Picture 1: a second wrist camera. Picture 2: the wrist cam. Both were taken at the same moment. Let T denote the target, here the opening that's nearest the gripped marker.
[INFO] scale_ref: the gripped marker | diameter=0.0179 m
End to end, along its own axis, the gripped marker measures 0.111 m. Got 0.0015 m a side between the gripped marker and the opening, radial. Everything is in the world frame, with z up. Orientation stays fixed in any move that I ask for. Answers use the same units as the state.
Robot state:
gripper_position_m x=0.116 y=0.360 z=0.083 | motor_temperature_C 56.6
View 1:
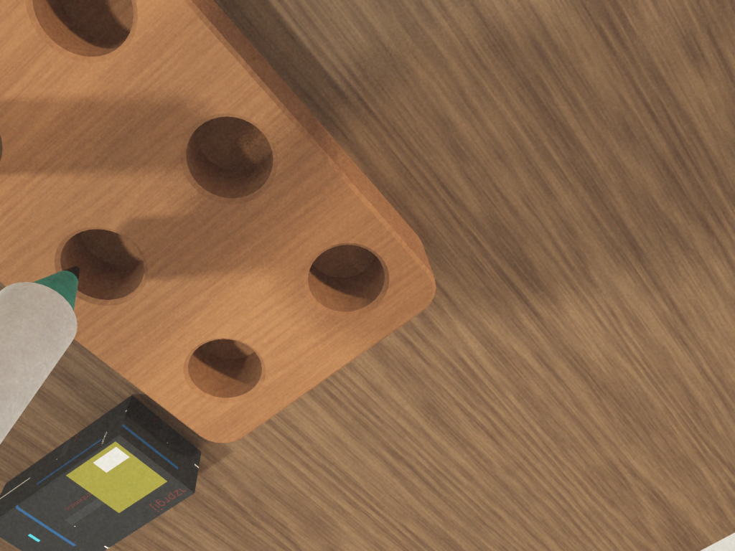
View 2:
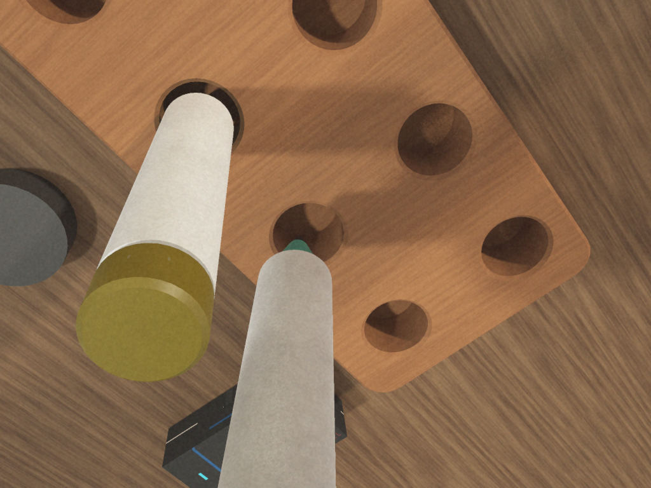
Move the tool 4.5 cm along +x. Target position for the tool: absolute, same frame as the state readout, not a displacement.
x=0.161 y=0.360 z=0.083
